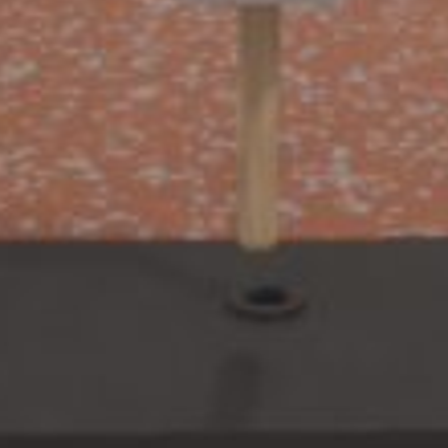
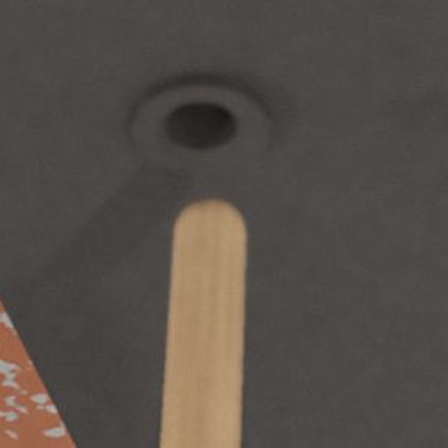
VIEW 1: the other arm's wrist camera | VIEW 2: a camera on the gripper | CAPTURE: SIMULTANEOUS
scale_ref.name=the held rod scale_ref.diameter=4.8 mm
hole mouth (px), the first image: (266, 294)
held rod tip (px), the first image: (257, 251)
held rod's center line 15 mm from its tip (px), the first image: (257, 131)
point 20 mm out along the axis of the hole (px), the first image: (266, 139)
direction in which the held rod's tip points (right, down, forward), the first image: [-0.02, 0.94, 0.35]
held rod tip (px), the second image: (211, 207)
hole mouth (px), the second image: (200, 131)
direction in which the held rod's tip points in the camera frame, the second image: [0.00, -0.72, 0.69]
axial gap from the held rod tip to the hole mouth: 6 mm
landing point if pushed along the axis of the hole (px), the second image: (211, 140)
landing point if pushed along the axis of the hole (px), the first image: (257, 296)
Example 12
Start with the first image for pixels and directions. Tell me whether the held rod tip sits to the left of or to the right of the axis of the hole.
left
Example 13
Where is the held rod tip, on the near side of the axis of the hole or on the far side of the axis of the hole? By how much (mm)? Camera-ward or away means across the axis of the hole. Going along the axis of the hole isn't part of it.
1 mm to the near side
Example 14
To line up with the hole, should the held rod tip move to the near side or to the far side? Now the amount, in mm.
1 mm to the far side
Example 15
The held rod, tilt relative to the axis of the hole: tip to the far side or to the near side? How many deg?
2° to the near side
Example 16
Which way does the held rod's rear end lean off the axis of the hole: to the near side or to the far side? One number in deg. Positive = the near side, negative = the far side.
-2
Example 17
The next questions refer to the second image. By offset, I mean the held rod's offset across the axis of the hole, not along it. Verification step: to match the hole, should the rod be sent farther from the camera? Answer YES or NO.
NO
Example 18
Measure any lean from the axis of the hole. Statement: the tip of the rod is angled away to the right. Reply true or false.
true
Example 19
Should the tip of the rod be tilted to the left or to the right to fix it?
The tip should be tilted to the left.
